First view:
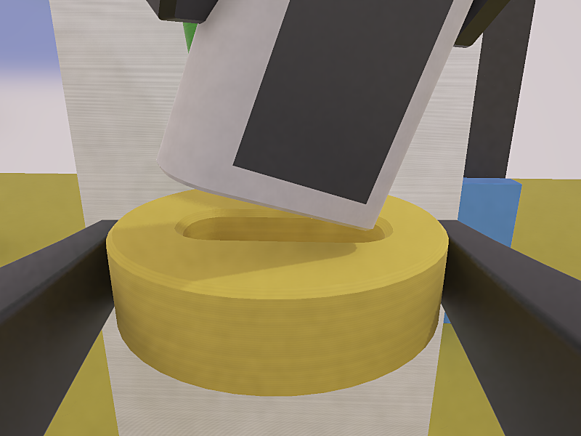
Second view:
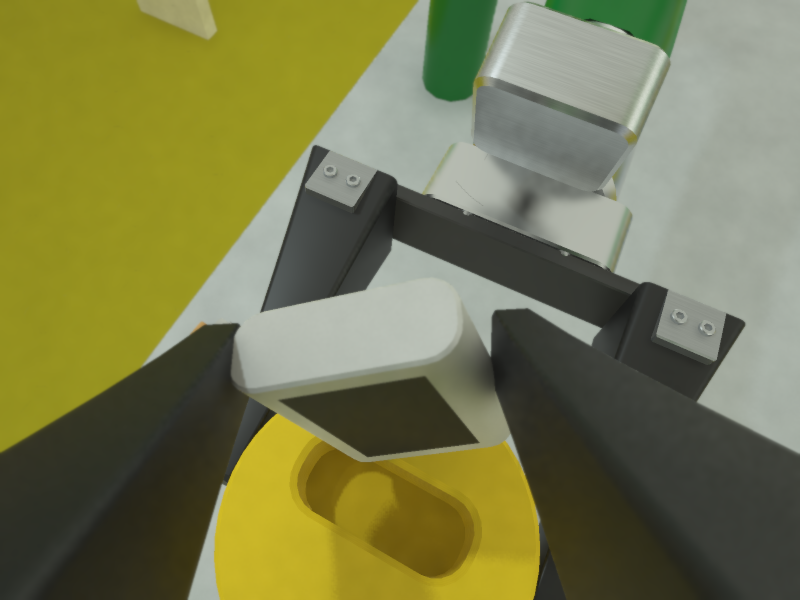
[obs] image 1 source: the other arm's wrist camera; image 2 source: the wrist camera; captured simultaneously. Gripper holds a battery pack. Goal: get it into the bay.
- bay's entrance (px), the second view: (384, 504)

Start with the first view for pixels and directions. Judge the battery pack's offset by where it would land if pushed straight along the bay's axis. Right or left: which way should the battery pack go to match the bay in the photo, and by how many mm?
Right, 1.8 mm

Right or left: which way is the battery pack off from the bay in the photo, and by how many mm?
Left, 1.8 mm

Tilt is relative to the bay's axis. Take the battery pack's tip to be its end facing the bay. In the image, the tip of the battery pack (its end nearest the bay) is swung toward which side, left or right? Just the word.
left

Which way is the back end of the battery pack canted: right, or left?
It's canted right.
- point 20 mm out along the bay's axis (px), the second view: (384, 496)
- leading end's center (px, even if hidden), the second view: (426, 423)
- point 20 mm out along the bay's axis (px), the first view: (283, 138)

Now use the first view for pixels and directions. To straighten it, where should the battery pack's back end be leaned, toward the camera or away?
It should be leaned toward the camera.

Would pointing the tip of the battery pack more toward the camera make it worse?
Yes

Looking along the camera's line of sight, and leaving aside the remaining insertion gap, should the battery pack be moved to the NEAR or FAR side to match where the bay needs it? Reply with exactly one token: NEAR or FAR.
FAR

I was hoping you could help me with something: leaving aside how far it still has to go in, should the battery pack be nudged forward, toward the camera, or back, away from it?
back

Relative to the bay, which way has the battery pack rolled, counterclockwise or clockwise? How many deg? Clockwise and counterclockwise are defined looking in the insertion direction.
counterclockwise, 31°

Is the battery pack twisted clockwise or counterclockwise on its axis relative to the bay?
counterclockwise
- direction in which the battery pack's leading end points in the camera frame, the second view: [0.33, 0.46, 0.82]
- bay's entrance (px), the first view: (283, 223)
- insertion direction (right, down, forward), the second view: [-0.02, 0.41, 0.91]
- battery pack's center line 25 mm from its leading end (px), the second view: (392, 389)

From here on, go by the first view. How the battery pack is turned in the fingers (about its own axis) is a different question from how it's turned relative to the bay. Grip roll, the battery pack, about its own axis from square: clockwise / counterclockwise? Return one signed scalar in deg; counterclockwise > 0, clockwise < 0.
-1
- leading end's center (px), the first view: (274, 199)
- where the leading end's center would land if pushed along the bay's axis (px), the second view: (423, 432)
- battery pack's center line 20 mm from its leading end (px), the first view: (315, 91)
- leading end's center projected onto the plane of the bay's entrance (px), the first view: (275, 258)
